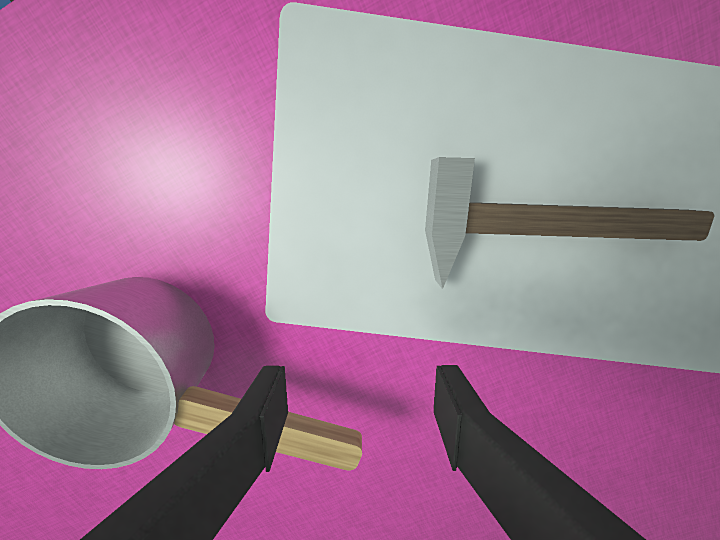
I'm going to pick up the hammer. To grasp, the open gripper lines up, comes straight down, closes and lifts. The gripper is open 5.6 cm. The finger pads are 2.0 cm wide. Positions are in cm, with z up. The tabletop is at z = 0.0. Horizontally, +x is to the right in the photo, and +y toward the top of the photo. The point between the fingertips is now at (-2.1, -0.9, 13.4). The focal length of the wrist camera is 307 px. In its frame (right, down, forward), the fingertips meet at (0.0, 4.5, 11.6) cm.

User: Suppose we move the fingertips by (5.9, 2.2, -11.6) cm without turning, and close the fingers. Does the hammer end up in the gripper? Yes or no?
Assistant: Yes

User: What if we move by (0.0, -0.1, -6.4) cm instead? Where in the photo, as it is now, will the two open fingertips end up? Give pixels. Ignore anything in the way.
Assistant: (312, 320) and (408, 319)

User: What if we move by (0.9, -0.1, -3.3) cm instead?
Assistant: (321, 347) and (437, 346)

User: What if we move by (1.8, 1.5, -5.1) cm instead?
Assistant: (342, 302) and (448, 301)

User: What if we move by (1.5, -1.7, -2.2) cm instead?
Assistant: (331, 391) and (452, 390)

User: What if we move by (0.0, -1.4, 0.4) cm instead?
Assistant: (286, 426) and (434, 426)

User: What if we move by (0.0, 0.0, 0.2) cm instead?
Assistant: (285, 392) and (435, 391)

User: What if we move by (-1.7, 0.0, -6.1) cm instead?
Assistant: (281, 321) and (379, 320)
